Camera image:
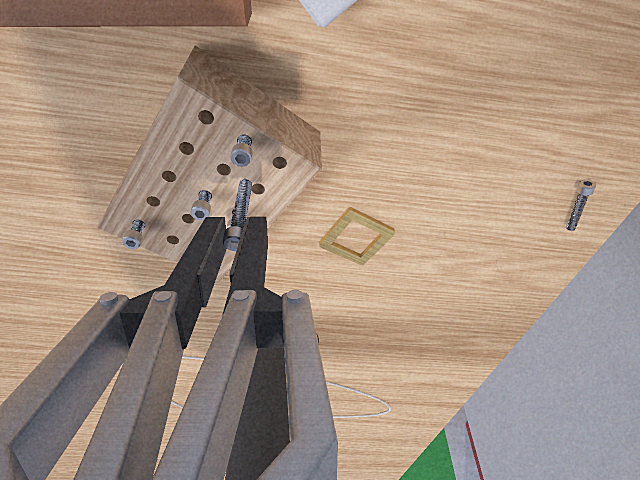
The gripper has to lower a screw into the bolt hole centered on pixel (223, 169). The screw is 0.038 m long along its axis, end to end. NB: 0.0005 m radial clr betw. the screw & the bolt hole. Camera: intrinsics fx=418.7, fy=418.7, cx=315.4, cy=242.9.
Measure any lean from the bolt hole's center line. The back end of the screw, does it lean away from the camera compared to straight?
Yes
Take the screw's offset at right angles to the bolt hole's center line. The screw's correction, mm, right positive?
-11.3 mm
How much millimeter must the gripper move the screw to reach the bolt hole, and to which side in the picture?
11.3 mm to the left
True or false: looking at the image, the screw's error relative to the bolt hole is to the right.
True
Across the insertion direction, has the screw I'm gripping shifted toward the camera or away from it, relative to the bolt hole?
It has shifted toward the camera.
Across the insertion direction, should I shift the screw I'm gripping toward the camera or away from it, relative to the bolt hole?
I should shift it away from the camera.
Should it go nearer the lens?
No
